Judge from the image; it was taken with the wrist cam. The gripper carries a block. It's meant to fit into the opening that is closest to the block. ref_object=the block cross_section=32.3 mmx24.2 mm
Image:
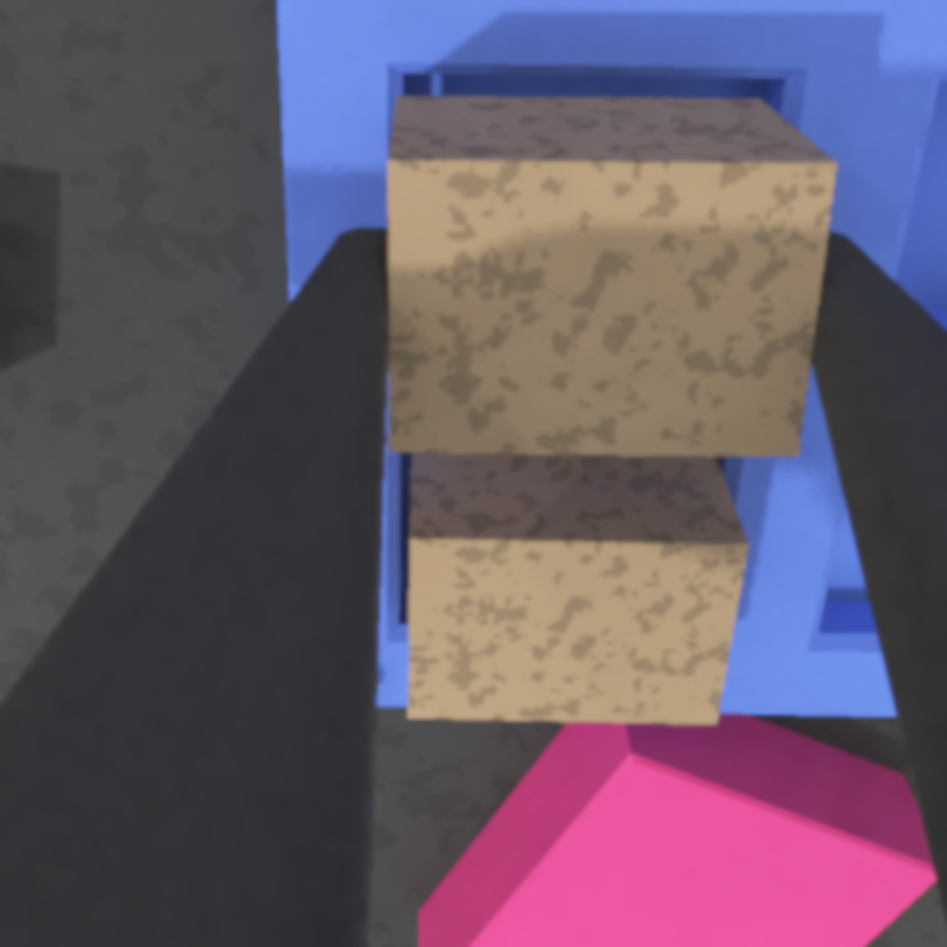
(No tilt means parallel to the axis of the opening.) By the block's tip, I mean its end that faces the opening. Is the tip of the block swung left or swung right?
It's swung left.
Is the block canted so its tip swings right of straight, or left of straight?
Left
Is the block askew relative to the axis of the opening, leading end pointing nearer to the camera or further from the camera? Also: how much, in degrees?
further, 6°
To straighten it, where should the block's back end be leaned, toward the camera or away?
It should be leaned away from the camera.
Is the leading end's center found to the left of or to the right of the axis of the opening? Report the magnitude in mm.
left, 1.5 mm
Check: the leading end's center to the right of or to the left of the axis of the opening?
left
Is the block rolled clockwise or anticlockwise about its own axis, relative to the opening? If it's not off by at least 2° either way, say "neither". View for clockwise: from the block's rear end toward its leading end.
neither
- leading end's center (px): (570, 224)
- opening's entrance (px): (584, 214)
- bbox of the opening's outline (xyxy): [400, 77, 790, 338]
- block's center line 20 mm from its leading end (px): (601, 312)
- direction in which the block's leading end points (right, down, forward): [0.02, -0.33, 0.95]
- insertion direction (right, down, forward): [0.02, -0.43, 0.90]
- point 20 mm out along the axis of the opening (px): (616, 323)
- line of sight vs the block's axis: 21°
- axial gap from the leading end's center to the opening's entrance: 2.6 mm
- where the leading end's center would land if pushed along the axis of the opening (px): (567, 212)
